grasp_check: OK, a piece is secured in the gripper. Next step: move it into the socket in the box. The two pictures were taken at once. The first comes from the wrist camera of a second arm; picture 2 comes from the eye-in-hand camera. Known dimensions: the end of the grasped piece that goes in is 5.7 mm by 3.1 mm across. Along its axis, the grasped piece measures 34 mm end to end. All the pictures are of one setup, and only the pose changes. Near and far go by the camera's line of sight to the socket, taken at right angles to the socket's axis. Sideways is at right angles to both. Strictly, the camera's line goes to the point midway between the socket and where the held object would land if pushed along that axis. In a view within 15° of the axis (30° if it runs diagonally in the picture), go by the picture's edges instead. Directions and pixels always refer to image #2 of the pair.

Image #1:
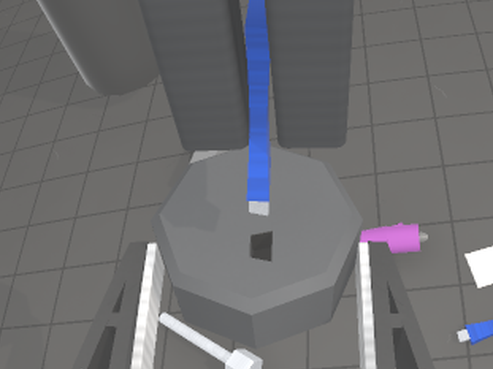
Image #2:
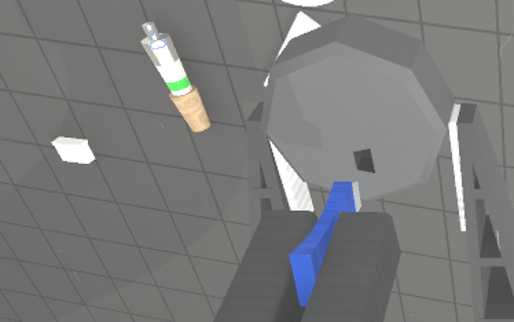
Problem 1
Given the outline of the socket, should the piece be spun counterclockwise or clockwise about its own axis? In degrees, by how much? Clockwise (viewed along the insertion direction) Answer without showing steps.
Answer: 0 degrees

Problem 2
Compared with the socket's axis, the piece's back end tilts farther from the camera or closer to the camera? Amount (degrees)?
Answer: Closer, 11 degrees

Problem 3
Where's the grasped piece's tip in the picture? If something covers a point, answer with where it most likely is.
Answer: (352, 193)

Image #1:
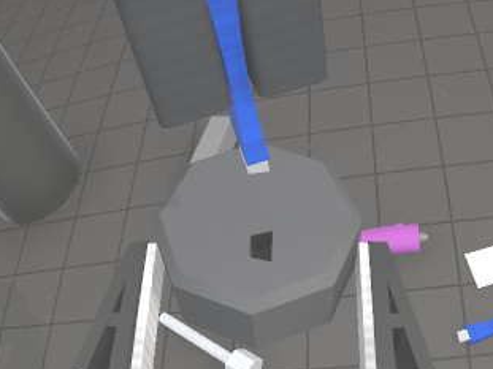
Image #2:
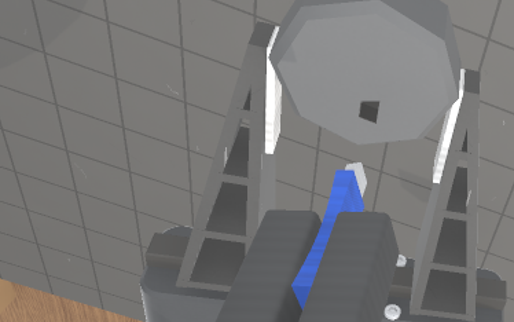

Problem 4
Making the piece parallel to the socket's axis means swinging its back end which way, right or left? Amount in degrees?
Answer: Right, 6 degrees

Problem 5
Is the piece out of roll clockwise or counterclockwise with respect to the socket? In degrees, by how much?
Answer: Counterclockwise, 18 degrees

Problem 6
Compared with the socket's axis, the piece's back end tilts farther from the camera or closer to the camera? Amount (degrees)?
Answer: 0 degrees

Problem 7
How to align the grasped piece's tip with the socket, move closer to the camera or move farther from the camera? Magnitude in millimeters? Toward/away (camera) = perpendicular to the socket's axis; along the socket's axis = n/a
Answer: Farther, 1.3 mm

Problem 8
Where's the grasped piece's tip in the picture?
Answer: (356, 171)
